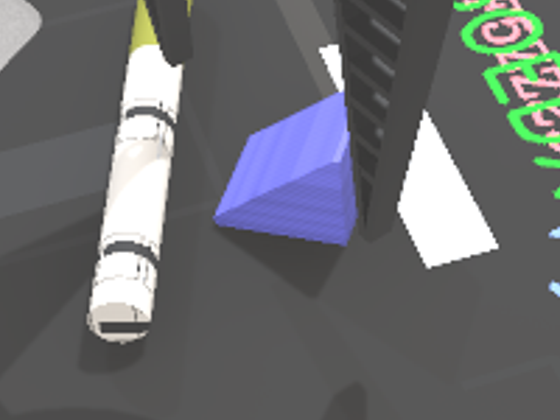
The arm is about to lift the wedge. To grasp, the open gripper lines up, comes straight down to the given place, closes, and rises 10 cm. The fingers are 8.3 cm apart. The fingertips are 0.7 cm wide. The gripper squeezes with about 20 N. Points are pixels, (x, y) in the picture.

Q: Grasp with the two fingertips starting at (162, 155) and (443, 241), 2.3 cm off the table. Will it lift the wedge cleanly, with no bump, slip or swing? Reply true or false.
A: false
